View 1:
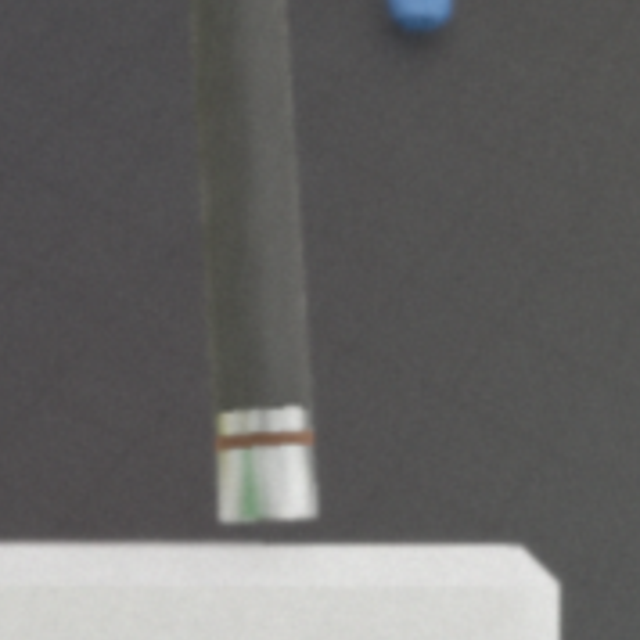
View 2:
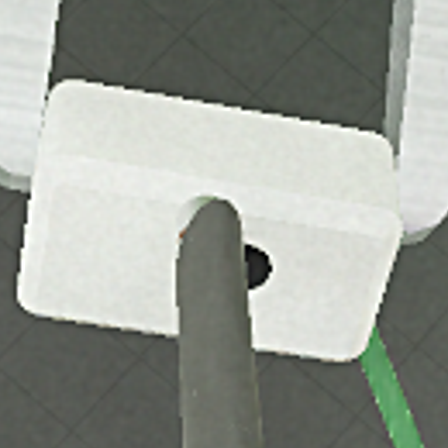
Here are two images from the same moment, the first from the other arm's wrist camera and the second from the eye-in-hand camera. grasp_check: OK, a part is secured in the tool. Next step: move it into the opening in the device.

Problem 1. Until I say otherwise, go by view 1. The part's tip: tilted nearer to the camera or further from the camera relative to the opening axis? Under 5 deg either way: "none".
none
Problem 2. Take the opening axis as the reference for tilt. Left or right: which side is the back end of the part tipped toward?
Left
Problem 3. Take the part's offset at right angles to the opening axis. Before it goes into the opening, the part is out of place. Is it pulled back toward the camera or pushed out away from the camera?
Pulled back
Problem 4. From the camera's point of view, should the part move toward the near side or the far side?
Toward the far side.
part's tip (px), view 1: [268, 518]
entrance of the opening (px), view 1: [191, 546]
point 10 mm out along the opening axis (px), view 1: [193, 386]
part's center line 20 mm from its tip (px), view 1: [249, 187]
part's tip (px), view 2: [205, 217]
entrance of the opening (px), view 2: [241, 268]
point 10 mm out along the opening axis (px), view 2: [241, 330]
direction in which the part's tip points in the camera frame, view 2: [-0.08, -0.65, 0.76]
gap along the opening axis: 1.7 mm
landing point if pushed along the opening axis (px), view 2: [206, 208]
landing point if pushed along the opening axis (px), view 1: [268, 547]
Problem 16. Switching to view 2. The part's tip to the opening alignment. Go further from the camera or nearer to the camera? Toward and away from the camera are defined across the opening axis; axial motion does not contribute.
further
